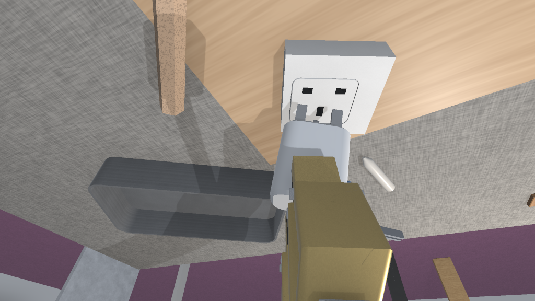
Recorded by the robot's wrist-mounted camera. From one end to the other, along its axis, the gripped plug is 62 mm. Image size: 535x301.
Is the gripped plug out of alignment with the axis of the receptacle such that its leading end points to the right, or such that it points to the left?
Right
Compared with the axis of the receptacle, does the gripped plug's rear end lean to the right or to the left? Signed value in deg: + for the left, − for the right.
14
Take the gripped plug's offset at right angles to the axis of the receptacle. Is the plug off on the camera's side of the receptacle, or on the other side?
the other side
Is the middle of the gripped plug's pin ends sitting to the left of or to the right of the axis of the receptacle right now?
Left
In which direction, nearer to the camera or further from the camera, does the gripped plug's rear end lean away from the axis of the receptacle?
Further
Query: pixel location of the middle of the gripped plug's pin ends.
[317, 116]
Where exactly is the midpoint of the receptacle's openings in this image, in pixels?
[321, 102]
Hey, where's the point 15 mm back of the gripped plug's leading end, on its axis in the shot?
[314, 136]
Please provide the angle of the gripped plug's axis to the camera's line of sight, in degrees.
55
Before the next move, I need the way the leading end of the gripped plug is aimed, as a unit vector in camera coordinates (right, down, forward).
[0.20, -0.88, 0.43]
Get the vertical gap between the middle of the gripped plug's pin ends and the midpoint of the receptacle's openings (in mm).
11.2
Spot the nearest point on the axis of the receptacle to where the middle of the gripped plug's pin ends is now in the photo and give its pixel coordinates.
[323, 113]
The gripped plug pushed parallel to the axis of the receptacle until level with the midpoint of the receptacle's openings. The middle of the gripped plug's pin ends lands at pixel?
[315, 106]
